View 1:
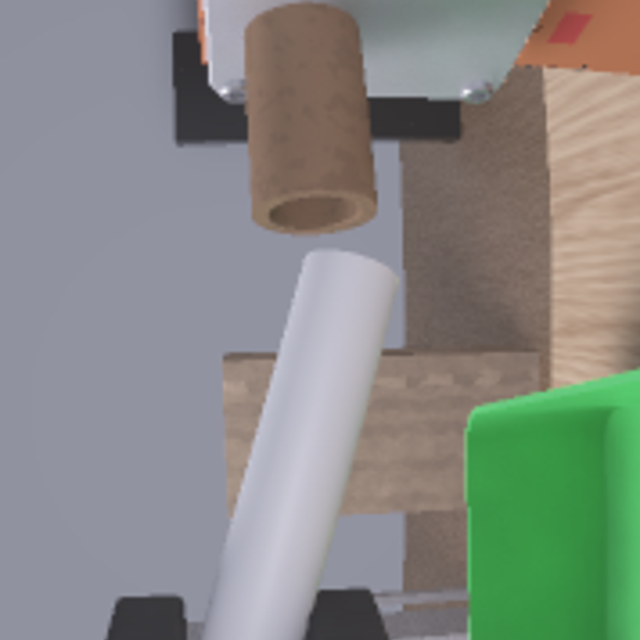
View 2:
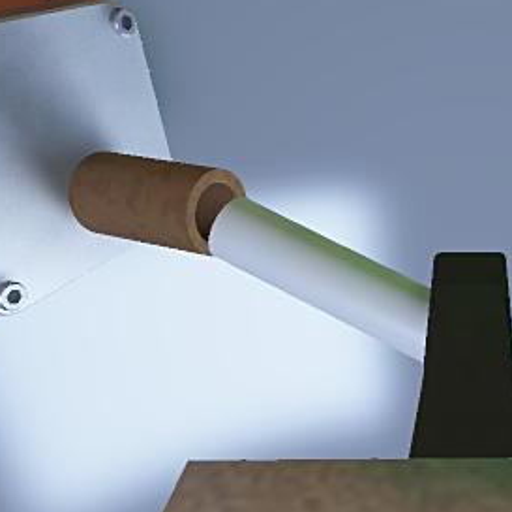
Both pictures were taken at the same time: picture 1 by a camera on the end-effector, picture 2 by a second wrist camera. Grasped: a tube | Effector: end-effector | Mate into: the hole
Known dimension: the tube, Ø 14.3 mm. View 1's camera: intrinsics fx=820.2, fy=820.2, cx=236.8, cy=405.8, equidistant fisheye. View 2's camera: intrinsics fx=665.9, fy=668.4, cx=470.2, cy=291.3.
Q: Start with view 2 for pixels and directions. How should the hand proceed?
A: Swing the tube's tail end 15° toward the top of the picture and 9° to the near side, pivoting on its tip. Move the tube 3 mm toward the top of the picture and 12 mm to the far side. Then guide it straight in.

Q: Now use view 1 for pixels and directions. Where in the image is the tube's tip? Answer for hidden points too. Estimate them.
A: (351, 269)

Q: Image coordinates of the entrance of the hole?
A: (315, 214)

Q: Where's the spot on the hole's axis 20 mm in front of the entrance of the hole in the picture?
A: (322, 331)

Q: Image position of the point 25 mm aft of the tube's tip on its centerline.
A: (309, 431)

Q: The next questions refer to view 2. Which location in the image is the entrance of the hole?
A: (218, 213)

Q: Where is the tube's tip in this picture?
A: (230, 227)

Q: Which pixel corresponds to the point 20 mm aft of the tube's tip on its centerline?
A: (310, 267)

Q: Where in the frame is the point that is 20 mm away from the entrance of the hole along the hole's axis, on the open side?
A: (289, 225)

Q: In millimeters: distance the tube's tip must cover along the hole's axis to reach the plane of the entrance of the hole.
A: 13 mm

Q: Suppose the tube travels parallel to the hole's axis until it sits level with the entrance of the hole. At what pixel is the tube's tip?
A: (181, 218)

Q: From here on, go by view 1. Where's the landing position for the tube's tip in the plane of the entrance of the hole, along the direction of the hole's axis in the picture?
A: (345, 187)

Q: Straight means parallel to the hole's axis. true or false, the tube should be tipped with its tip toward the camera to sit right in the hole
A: true

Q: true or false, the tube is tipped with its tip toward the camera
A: false
